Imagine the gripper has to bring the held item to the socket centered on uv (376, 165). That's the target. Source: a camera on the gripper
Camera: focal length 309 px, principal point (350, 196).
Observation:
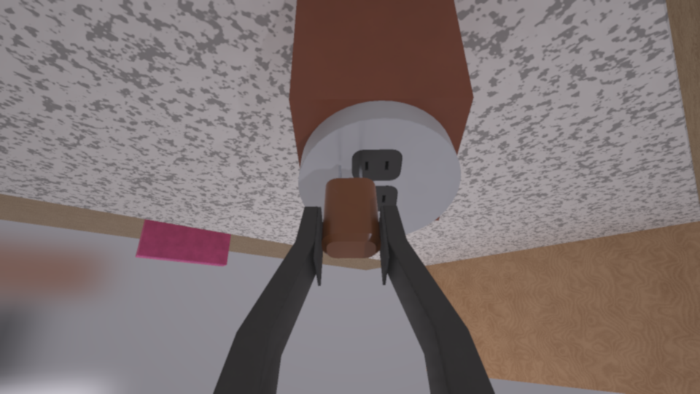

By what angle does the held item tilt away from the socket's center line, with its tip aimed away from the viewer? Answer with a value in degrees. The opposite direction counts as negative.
0.0

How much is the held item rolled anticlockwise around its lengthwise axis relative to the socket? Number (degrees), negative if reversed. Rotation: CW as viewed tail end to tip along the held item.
0.0

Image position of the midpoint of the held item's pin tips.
(350, 168)

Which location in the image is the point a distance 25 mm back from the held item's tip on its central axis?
(350, 196)

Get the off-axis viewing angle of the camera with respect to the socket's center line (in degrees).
38.7

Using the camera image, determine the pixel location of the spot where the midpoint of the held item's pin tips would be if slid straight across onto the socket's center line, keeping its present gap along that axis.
(377, 168)
